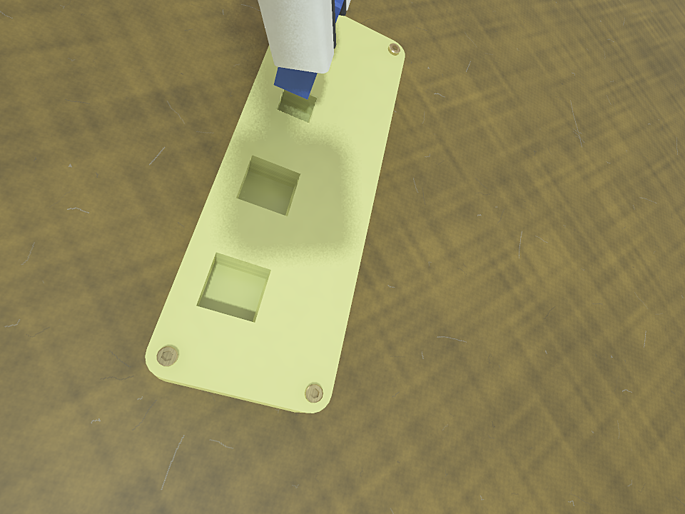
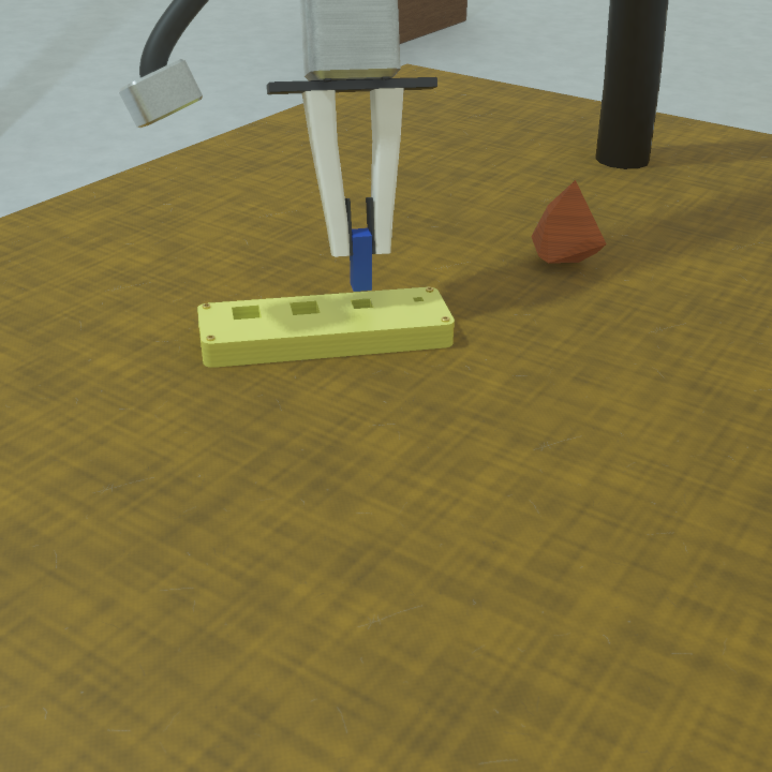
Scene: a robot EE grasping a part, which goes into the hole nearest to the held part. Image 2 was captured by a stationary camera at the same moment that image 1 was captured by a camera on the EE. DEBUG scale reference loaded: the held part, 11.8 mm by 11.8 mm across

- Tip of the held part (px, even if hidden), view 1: (294,80)
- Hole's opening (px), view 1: (297,102)
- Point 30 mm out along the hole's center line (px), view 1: (320,36)
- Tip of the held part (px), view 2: (361,287)
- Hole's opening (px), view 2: (362,303)
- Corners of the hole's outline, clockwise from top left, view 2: (350,300), (369,298), (373,307), (354,308)
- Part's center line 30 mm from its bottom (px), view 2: (360,242)
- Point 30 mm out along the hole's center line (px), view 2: (362,259)
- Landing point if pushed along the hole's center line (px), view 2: (361,301)
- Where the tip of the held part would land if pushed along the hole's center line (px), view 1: (289,99)
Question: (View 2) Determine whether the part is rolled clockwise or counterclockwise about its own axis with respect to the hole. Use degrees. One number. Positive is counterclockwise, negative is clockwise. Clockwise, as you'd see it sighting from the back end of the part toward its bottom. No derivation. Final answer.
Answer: 0
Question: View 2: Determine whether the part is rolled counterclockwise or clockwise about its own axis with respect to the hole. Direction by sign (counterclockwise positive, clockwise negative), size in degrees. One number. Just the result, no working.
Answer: 0
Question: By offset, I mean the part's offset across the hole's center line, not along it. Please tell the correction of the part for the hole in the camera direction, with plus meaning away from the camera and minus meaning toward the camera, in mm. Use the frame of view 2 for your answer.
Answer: -3 mm
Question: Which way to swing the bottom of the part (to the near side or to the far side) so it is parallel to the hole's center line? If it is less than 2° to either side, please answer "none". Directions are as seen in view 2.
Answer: none
